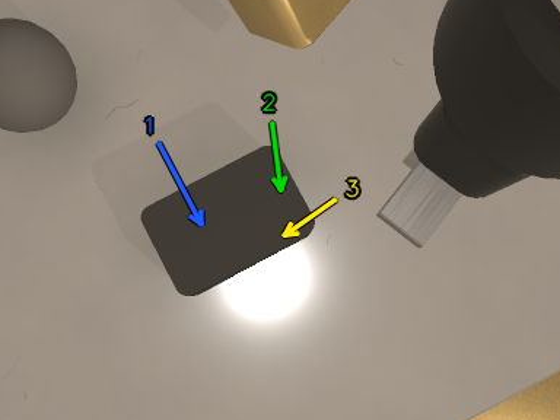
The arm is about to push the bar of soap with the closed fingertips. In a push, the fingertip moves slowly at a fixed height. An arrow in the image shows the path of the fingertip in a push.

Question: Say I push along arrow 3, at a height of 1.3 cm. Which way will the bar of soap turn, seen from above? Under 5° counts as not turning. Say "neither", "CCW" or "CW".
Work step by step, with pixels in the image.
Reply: The push goes from (335, 199) to (284, 235).
In the image, it goes mostly left.
The center of mass is at (229, 222).
The push's line passes below the center of mass.
Pushing left, below the center of mass, turns it clockwise.
Answer: CW
